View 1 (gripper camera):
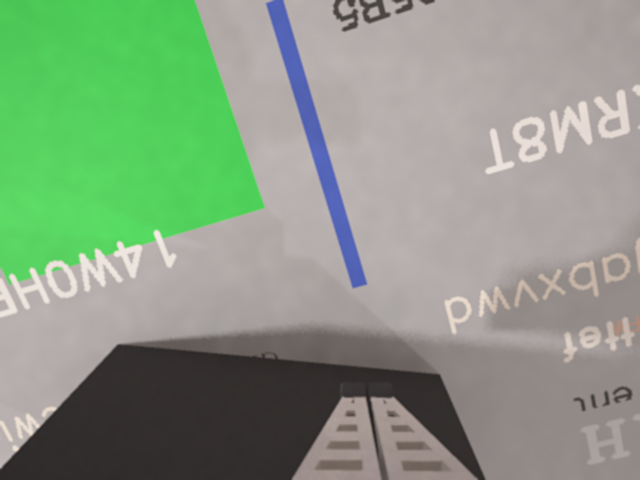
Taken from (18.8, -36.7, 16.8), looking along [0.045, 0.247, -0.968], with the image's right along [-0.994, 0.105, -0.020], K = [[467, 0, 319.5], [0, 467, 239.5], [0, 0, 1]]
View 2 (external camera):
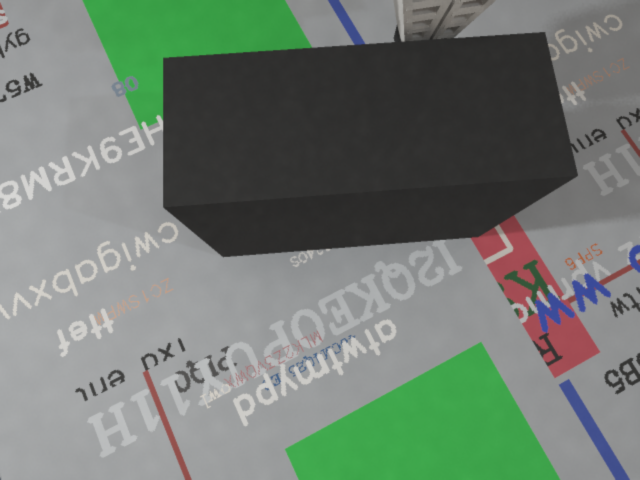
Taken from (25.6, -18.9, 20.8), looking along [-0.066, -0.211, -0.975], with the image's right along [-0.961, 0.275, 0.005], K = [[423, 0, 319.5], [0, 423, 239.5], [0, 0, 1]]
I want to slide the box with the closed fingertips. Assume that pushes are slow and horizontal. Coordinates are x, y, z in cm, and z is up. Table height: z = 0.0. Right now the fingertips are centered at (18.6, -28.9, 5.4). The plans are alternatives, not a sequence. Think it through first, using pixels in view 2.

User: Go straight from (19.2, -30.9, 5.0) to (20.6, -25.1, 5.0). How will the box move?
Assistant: Center of mass: (353, 166)
Path: (384, 21) to (393, 150)
Looking along the push, its line passes 1.6 cm left of the center of mass.
Pushing on the left turns it clockwise.
Answer: It slides, and turns clockwise by about 15° (seen from above).

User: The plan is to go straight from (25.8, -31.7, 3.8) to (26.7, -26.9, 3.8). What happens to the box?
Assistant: Center of mass: (353, 166)
Path: (237, 59) to (241, 160)
Looking along the push, its line passes 4.7 cm right of the center of mass.
Pushing on the right turns it counterclockwise.
Answer: It slides, and turns counterclockwise by about 25° (seen from above).
